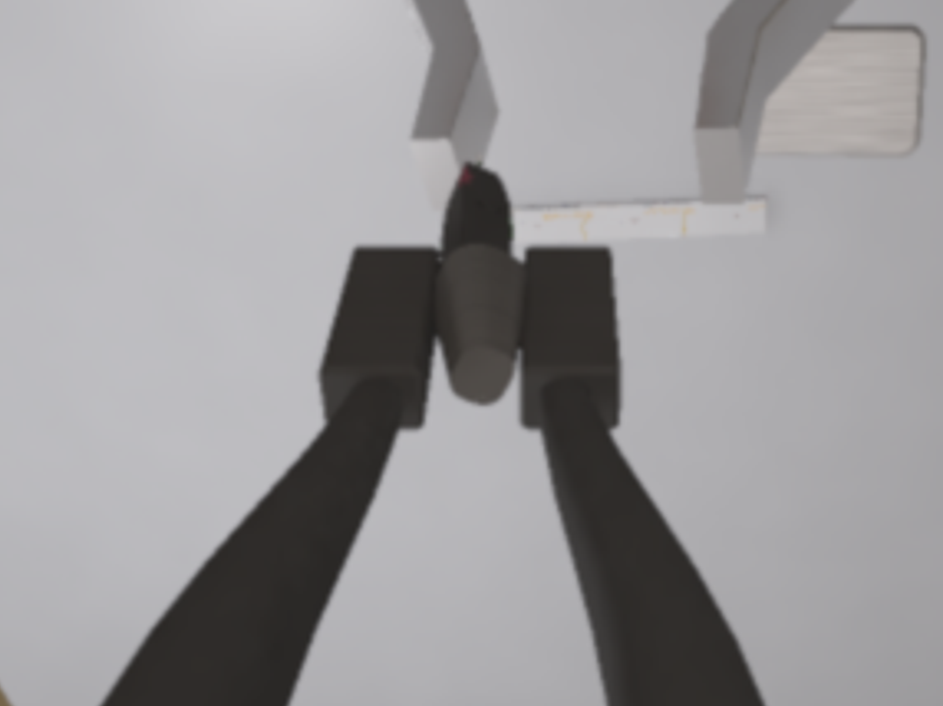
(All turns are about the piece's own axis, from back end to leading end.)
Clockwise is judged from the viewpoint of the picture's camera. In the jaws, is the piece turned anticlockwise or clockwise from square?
Clockwise
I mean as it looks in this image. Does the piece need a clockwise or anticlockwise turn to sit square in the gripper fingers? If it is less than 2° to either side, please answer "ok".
Anticlockwise
